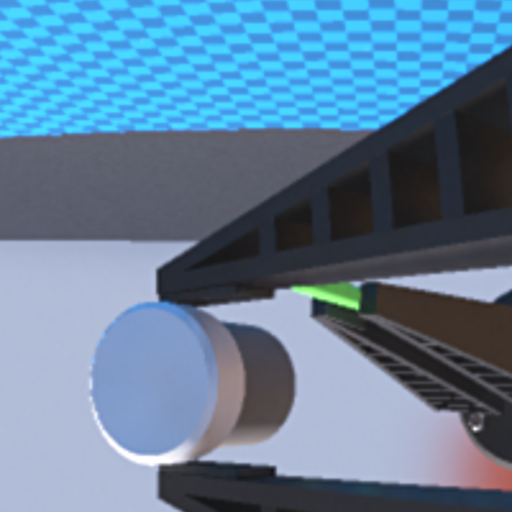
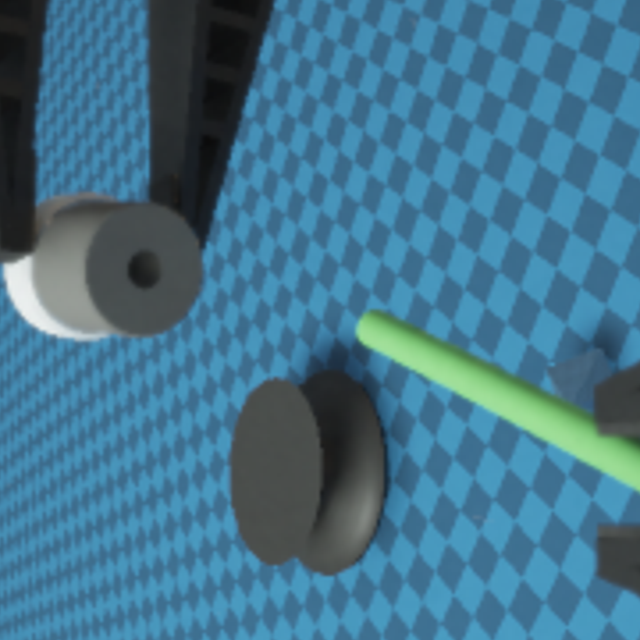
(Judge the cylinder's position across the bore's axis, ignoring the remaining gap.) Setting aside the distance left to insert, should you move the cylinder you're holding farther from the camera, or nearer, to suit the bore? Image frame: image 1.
Nearer

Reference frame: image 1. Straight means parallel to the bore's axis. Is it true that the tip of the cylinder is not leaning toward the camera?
No

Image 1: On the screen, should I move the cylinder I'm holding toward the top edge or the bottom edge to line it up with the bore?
bottom

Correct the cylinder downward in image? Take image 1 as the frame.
Yes
